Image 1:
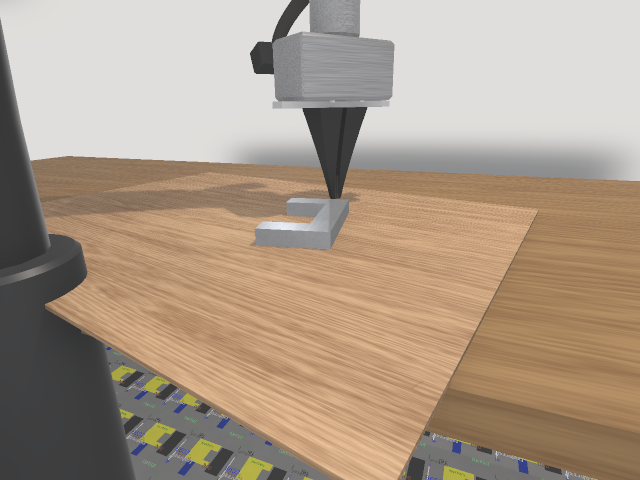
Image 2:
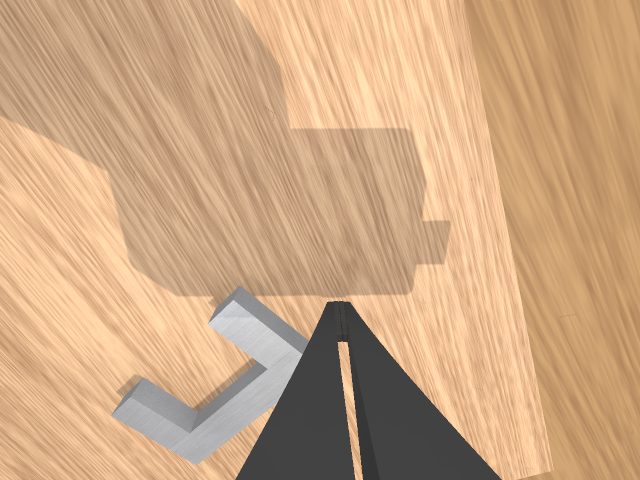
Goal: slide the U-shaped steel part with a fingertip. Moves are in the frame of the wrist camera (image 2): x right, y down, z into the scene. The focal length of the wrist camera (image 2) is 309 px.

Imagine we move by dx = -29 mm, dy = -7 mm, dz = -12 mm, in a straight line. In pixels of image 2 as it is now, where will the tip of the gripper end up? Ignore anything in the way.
(273, 294)

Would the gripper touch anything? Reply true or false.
false
